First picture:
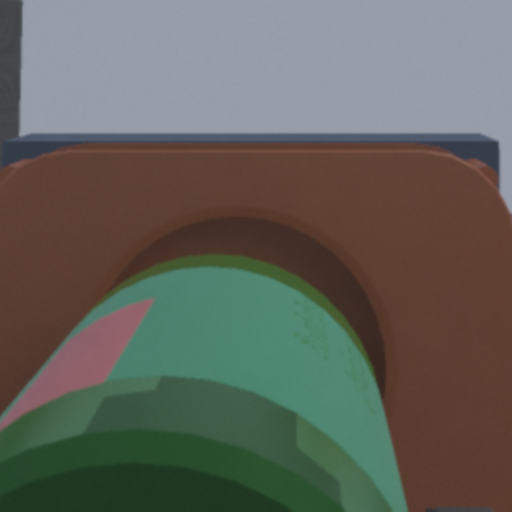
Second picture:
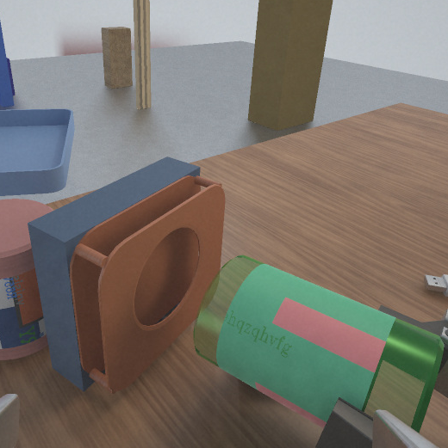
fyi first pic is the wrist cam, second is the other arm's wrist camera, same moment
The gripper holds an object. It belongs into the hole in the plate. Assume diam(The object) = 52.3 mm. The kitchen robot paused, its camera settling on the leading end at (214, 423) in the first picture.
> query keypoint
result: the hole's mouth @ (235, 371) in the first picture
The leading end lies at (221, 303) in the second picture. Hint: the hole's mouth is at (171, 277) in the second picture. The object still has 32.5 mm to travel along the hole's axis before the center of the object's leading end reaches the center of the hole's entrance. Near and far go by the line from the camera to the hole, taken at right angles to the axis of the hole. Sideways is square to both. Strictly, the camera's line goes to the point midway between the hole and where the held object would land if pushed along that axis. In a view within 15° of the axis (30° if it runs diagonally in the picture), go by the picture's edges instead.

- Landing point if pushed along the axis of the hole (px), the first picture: (227, 368)
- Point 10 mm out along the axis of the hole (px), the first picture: (232, 386)
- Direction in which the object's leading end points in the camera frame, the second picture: [-0.82, -0.29, 0.49]

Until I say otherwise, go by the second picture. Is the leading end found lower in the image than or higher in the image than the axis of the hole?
Lower
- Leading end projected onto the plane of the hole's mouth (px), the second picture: (169, 277)
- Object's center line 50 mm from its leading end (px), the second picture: (320, 352)
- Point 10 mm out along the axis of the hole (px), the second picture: (186, 284)
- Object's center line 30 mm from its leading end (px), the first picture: (197, 495)

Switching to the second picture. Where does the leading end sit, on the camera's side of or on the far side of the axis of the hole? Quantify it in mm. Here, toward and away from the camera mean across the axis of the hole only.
Camera's side, 1 mm

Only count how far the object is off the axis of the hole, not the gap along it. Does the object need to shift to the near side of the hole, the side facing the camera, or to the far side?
far

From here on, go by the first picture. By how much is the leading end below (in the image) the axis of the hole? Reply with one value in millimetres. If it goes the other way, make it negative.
-1
